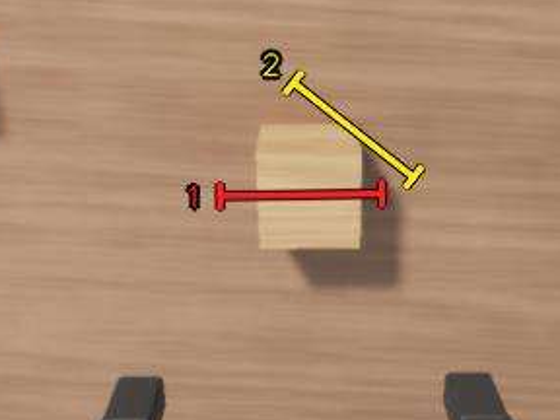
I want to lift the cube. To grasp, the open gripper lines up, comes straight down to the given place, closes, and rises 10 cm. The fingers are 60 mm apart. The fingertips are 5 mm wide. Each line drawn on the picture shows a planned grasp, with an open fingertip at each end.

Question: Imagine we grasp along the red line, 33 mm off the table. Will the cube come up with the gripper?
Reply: Yes
